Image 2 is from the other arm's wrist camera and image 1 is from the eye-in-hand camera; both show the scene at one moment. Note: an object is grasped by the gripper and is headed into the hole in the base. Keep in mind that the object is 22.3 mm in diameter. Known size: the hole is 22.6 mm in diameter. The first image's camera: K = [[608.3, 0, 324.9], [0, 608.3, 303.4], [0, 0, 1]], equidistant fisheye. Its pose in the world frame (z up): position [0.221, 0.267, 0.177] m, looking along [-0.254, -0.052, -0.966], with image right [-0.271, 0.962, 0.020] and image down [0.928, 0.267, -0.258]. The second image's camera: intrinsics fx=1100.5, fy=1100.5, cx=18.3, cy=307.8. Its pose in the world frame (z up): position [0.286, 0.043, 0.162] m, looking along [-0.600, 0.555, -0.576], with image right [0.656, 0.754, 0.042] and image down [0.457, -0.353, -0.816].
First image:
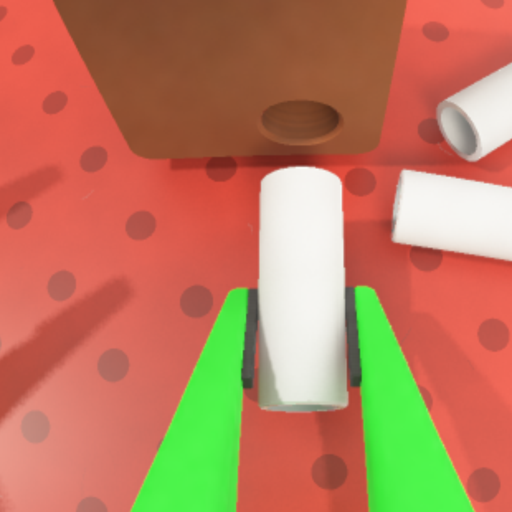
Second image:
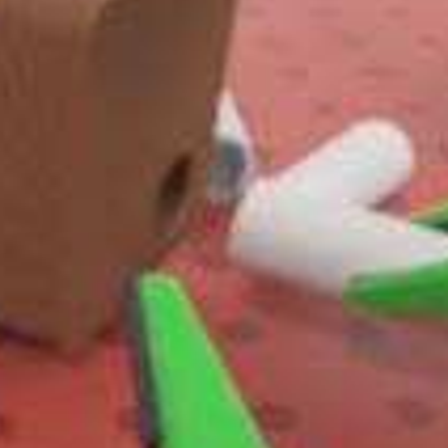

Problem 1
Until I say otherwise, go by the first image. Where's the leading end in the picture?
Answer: [301, 185]
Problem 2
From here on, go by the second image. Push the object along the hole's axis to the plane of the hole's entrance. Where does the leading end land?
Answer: [173, 199]
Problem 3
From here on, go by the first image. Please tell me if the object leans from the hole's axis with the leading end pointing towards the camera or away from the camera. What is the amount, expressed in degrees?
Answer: 0 degrees
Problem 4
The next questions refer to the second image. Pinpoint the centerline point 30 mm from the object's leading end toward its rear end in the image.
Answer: [367, 261]
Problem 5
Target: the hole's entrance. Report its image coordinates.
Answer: [173, 199]
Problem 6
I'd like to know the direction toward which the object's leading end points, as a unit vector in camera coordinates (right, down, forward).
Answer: [-0.85, -0.33, 0.42]
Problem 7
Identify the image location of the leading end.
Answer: [247, 223]
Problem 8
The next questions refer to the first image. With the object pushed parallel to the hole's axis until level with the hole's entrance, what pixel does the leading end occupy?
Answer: [300, 124]
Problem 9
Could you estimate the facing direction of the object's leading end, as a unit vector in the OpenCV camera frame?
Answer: [-0.02, -0.97, 0.26]
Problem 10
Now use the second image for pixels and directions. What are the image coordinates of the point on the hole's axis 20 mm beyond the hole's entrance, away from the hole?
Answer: [247, 223]
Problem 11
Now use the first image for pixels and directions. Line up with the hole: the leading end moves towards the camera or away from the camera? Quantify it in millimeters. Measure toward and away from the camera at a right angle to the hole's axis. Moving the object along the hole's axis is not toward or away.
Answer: 0.0 mm
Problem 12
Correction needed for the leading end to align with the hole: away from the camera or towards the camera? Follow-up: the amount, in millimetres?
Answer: 0.0 mm
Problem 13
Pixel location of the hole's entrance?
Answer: [300, 124]
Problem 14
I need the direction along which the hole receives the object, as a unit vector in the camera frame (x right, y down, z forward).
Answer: [-0.02, -0.97, 0.26]
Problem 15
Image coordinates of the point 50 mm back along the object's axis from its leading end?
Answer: [302, 366]
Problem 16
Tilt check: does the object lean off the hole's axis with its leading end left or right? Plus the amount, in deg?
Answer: 0 degrees
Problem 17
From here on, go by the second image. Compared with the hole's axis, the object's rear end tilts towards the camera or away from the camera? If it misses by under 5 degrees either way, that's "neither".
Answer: neither
